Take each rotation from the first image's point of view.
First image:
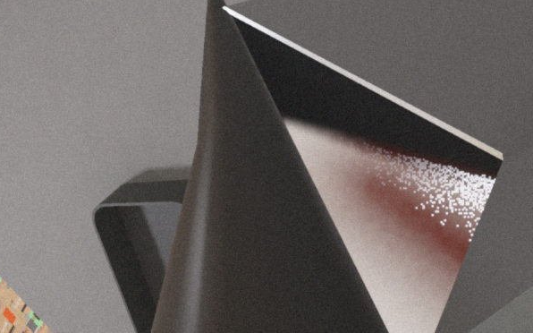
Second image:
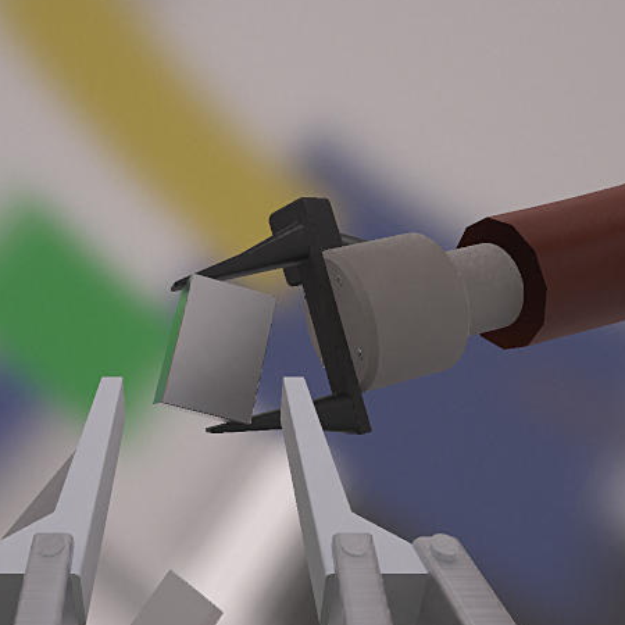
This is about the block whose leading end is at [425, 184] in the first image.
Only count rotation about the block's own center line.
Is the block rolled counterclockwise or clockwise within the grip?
counterclockwise

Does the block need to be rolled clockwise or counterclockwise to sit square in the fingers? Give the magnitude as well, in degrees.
28° clockwise
